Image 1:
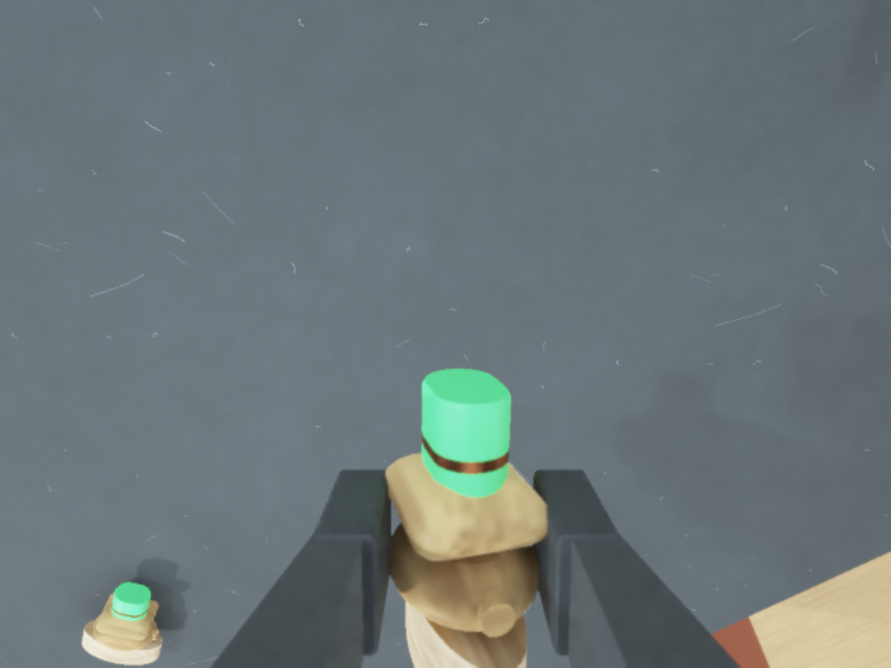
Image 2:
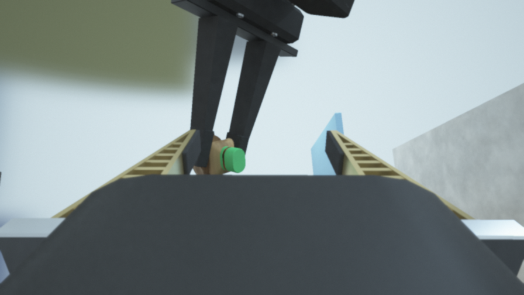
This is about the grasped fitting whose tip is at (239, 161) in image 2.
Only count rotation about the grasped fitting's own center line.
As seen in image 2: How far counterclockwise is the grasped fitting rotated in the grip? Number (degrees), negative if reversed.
17

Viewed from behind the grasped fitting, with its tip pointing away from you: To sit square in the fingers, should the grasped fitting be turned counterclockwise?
Yes

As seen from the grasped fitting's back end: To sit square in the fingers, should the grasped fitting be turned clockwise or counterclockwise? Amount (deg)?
Counterclockwise, 17 deg
